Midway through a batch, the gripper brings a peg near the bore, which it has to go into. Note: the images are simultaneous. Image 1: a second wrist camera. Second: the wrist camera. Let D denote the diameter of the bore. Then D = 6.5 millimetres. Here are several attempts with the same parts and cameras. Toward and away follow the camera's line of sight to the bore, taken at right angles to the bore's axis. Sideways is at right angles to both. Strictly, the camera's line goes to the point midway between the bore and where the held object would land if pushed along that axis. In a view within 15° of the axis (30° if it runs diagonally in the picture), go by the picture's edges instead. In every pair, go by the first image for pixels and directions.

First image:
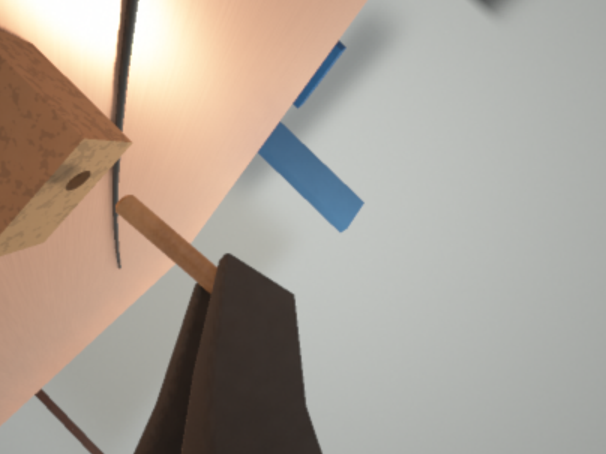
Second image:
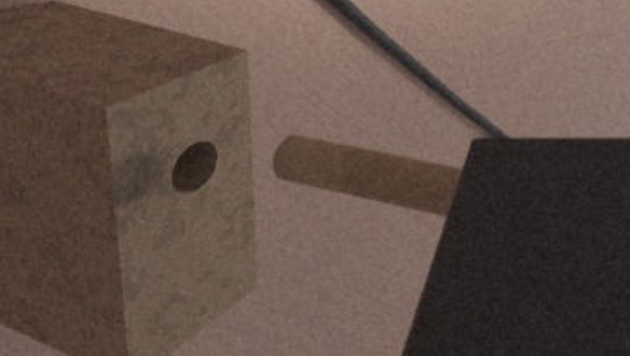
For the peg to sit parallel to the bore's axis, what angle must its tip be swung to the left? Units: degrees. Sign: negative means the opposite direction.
-4
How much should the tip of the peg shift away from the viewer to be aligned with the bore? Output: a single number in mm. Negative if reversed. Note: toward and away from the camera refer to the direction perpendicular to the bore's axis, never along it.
-4.1
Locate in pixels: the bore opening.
[78, 180]
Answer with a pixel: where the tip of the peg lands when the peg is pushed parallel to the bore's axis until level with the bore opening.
[96, 175]

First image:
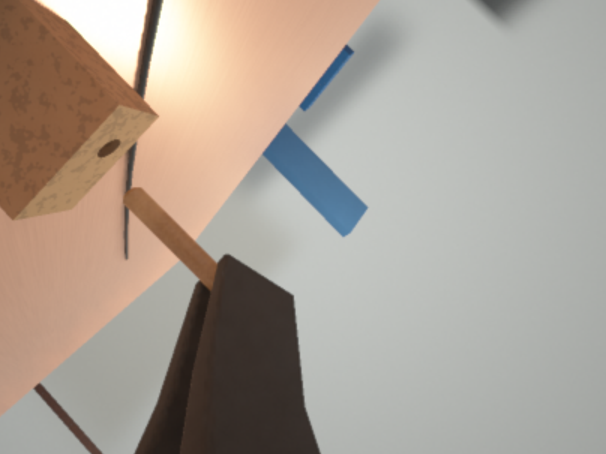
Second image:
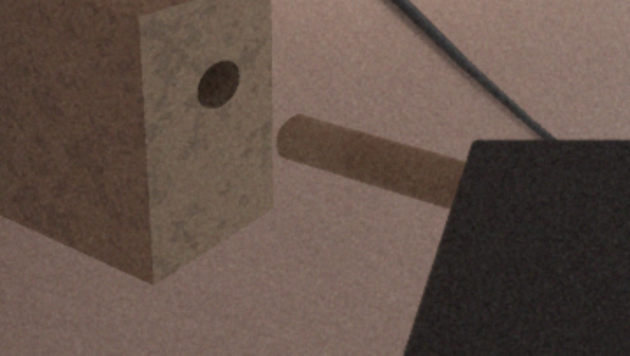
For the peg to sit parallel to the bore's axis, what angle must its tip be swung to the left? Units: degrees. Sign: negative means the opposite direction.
-2
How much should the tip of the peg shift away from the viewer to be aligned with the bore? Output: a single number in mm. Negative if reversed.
-1.9
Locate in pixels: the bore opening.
[109, 148]
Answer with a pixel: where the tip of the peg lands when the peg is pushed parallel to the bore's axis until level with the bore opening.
[99, 160]

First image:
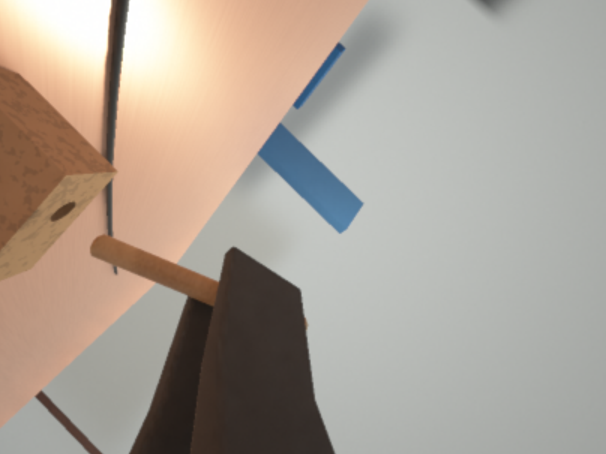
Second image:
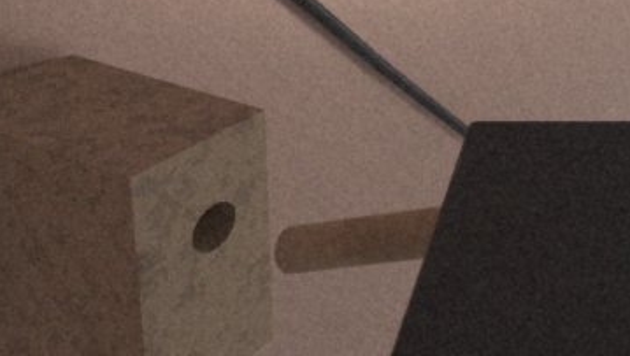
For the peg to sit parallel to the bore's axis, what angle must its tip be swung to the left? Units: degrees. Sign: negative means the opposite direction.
-21
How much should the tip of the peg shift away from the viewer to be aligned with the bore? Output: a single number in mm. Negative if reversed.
-1.5
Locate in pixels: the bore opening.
[63, 211]
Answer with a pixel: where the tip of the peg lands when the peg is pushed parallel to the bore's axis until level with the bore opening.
[64, 213]

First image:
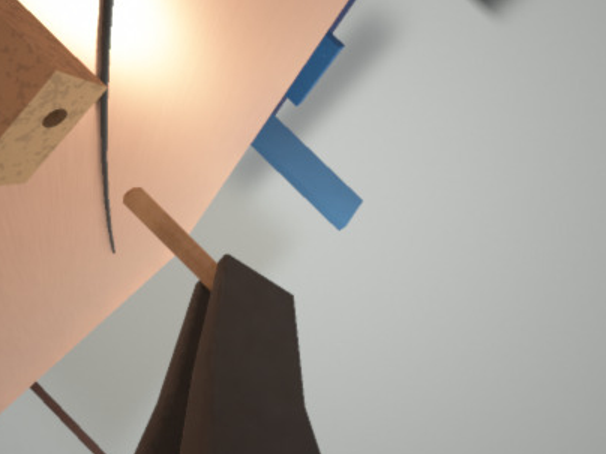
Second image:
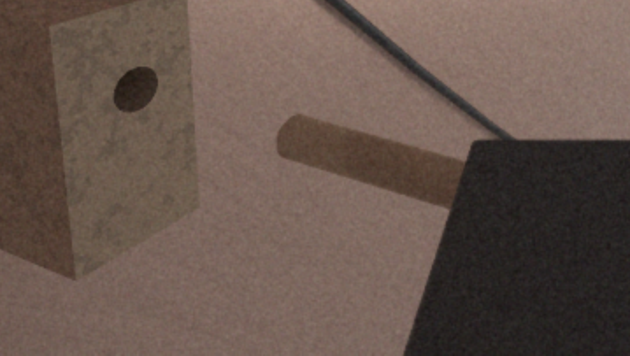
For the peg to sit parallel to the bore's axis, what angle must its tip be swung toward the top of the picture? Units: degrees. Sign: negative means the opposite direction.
0
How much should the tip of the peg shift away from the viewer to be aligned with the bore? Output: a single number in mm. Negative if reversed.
0.0
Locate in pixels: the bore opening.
[55, 118]
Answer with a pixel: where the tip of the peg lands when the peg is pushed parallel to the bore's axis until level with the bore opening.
[55, 118]
